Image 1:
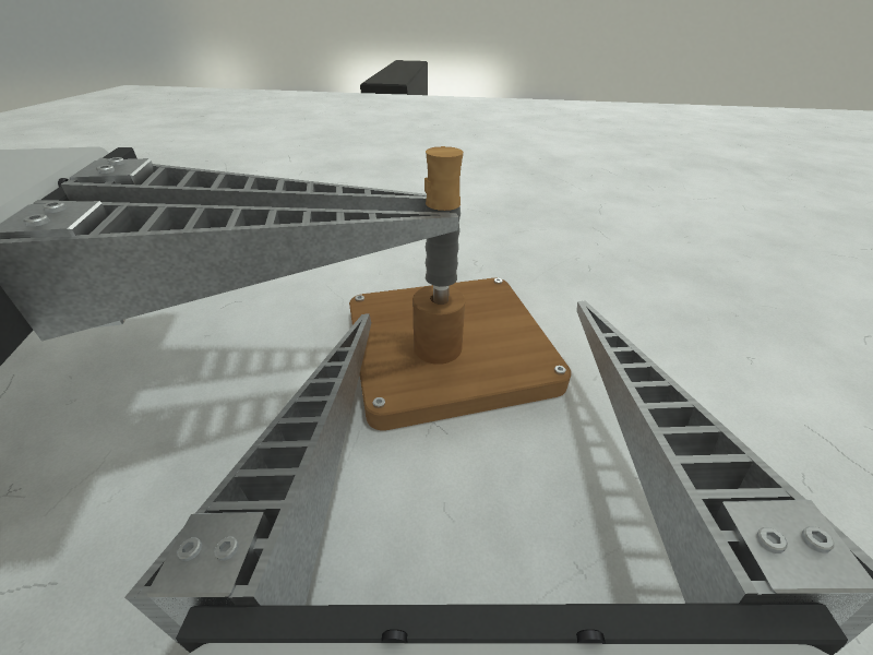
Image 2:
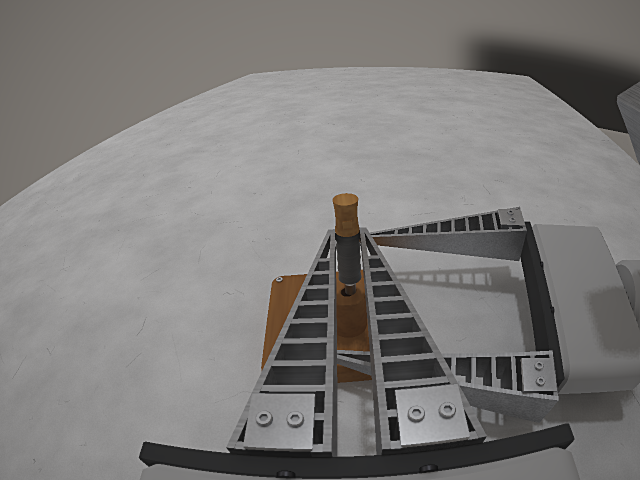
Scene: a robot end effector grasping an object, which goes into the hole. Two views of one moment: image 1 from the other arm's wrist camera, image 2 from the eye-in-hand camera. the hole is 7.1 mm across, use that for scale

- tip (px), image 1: (440,300)
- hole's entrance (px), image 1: (439,298)
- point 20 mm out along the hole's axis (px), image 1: (440,253)
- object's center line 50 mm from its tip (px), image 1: (444,172)
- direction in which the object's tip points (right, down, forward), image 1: [-0.02, 0.79, 0.61]
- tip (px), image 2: (350,291)
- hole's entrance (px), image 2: (347,292)
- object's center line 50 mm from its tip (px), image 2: (346,211)
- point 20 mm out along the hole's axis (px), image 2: (345,263)
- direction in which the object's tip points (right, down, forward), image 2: [0.09, 0.82, 0.56]
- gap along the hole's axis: 0.1 mm
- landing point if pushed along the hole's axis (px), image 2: (350,291)
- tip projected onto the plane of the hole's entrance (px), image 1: (440,300)
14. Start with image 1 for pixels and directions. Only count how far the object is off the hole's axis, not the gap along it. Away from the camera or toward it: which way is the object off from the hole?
toward
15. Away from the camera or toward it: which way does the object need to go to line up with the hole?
away
